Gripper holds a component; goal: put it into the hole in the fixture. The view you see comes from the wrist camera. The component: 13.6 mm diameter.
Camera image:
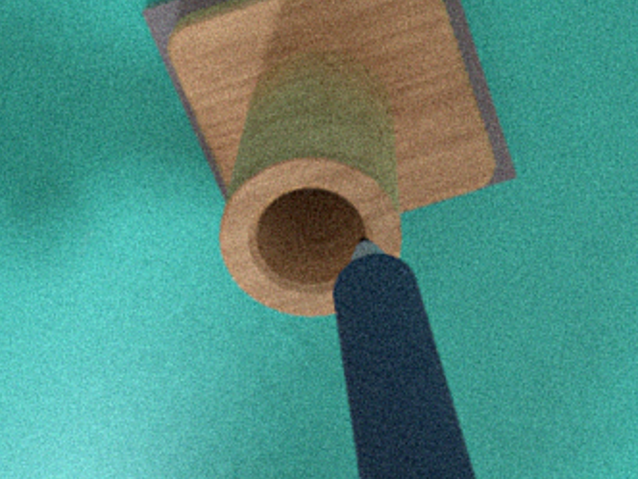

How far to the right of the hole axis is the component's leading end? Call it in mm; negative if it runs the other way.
9.2

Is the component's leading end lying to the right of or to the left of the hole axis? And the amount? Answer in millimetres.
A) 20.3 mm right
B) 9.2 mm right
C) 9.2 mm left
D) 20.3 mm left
B

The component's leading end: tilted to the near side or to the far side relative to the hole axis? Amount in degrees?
Far side, 4°

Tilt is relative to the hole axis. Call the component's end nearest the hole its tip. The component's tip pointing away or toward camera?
away

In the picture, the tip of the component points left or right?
left
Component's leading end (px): (364, 239)
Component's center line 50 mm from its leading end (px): (402, 413)
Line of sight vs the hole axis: 30°
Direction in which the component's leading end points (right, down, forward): [-0.15, -0.30, 0.94]
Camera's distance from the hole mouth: 19.3 cm

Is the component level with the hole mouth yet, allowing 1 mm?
Yes
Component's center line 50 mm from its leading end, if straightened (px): (365, 435)
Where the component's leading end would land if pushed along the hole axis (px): (364, 239)
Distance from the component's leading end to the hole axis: 9.2 mm
